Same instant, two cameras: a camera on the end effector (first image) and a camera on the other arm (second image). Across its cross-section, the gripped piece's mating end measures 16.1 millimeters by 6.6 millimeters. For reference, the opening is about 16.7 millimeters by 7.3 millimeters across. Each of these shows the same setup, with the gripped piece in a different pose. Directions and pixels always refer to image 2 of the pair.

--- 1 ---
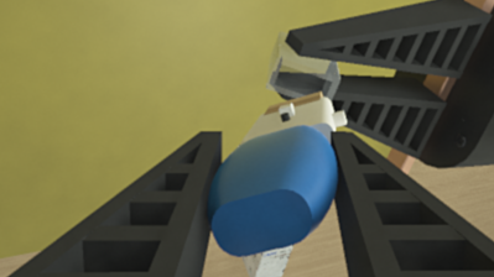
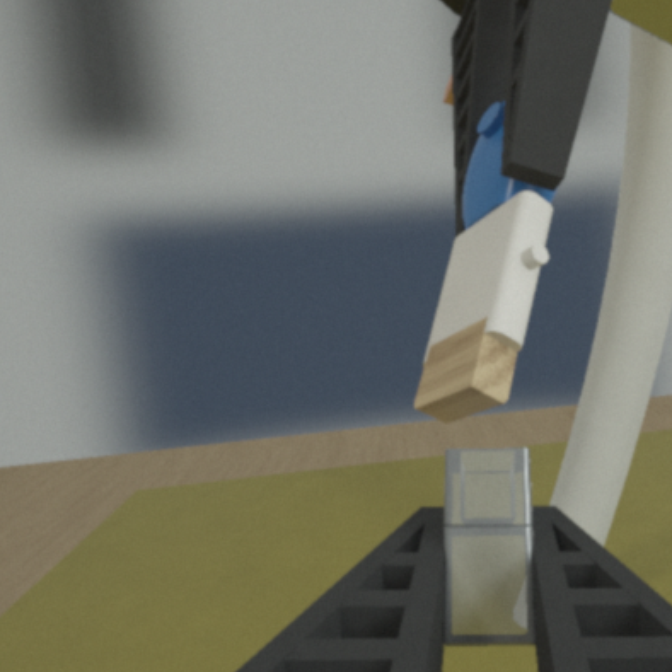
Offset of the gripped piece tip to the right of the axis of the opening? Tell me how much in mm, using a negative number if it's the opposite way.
-4.5
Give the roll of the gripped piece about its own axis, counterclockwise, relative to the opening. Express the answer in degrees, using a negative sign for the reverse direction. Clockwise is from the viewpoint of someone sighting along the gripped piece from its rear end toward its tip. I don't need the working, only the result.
38
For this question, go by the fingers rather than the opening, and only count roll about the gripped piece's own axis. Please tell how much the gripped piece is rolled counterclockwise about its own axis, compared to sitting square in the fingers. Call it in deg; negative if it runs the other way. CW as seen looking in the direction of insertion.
17
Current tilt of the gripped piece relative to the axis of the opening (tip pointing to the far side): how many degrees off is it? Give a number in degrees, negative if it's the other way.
-10
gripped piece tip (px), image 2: [457, 406]
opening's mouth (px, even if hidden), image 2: [487, 462]

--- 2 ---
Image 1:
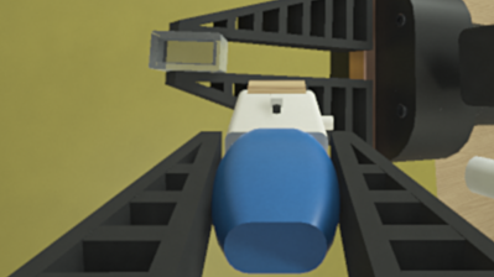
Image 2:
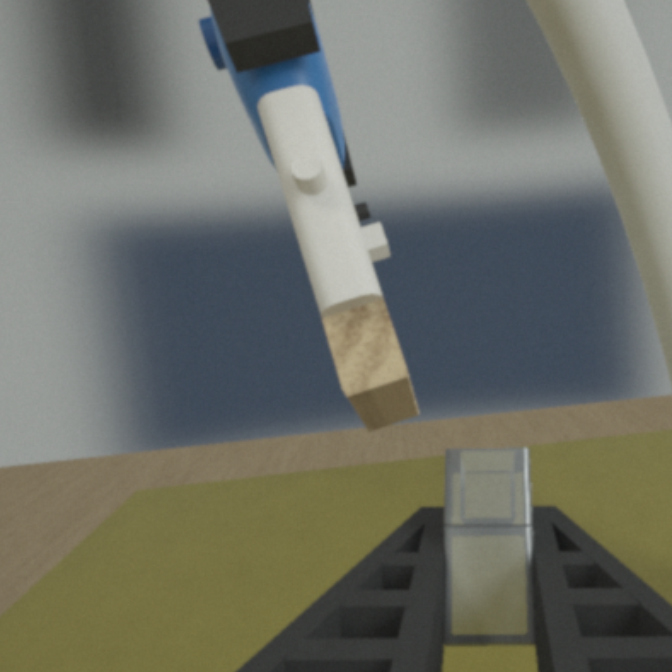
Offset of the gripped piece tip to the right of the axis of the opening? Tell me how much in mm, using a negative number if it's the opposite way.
-12.9
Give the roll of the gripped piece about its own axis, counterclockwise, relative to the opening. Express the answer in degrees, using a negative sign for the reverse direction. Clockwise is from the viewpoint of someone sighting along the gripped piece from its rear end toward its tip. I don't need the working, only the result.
2
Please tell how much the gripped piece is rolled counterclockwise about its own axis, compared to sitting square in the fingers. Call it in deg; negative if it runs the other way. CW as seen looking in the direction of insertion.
0
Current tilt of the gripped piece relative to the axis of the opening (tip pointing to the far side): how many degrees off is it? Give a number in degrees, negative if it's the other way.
-2
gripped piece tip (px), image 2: [386, 407]
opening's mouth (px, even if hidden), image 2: [487, 462]

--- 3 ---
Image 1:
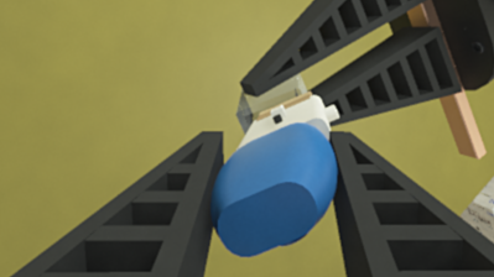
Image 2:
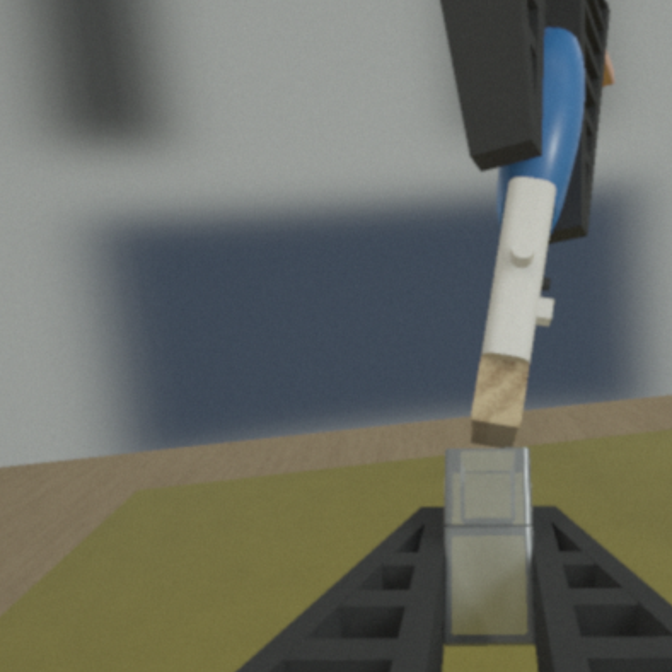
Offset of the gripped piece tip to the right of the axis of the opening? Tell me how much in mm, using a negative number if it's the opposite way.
0.9
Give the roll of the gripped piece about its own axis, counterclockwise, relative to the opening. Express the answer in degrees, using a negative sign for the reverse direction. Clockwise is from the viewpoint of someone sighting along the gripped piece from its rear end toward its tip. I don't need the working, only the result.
2
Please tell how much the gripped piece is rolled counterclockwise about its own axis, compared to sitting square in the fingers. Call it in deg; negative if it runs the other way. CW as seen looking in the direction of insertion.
25
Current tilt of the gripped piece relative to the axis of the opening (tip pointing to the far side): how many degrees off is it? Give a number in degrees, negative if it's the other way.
-1
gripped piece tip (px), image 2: [493, 435]
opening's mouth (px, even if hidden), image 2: [487, 462]

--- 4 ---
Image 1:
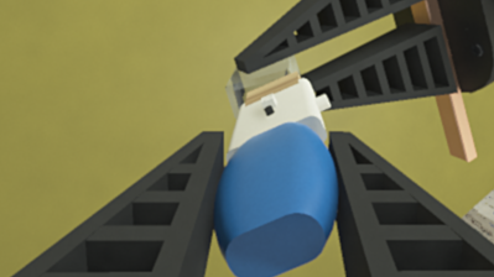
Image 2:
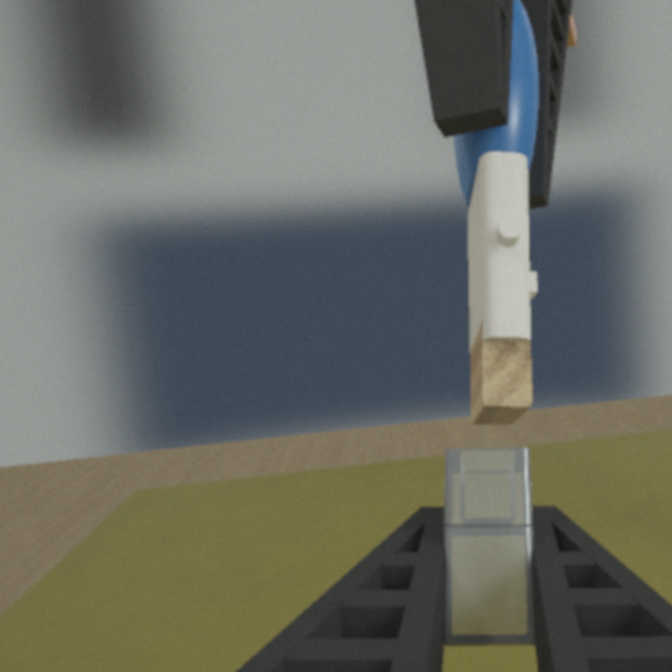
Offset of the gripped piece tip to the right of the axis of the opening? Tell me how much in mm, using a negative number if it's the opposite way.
1.8
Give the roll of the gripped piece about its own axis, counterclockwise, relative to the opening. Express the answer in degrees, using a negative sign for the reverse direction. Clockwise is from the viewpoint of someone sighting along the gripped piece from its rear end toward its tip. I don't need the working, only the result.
7
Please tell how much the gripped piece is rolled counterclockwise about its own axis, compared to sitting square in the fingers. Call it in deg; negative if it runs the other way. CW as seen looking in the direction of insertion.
25
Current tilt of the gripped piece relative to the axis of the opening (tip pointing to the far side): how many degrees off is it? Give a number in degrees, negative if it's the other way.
4
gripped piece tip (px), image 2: [499, 416]
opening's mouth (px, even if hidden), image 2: [487, 462]

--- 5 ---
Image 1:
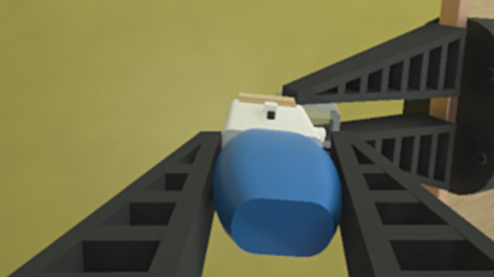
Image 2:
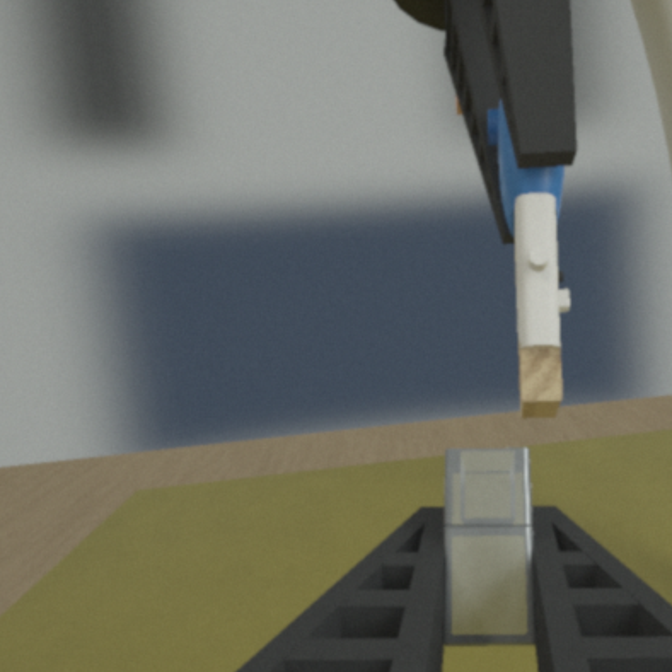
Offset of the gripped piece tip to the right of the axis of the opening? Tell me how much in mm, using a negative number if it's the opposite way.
8.7
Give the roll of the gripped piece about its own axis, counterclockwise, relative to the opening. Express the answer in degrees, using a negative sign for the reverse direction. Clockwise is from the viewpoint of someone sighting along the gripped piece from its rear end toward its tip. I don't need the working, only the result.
-2
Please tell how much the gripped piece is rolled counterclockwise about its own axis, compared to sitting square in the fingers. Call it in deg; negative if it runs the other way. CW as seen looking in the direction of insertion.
-6
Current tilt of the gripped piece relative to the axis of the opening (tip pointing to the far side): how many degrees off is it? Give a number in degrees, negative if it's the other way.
3
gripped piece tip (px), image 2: [540, 410]
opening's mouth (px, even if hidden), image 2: [487, 462]
